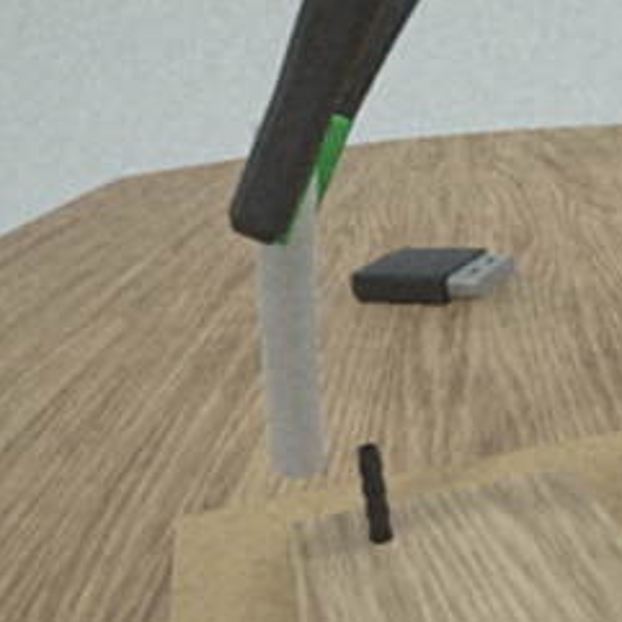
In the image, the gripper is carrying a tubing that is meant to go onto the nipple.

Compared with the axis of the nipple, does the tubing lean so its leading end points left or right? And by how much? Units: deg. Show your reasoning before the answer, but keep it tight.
Leading end at (298, 464)
30 mm back along its center line: (287, 280)
If it were straight, that would be at (265, 274)
The difference has a component of 21.5 px right
At about 7.13 px/mm, that's 21.5 / 7.13 = 3.0 mm
Its upper end leans asin(3.0 / 30) = 6° that way, so its leading end points left
Answer: 6 degrees left
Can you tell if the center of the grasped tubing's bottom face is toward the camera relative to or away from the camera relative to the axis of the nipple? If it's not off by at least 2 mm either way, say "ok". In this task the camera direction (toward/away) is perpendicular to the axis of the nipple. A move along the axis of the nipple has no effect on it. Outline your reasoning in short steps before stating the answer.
Leading end at (298, 464), nipple at (367, 447)
Gap along the axis ≈ 1.3 mm
Pushed straight on, it lands at (299, 472)
Its miss has a component of 12.7 px toward the camera
Scale that way ≈ 2.72 px/mm
Offset = 12.7 / 2.72 = 4.7 mm
Answer: toward
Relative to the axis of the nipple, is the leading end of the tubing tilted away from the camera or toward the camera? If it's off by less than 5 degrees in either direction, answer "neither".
away
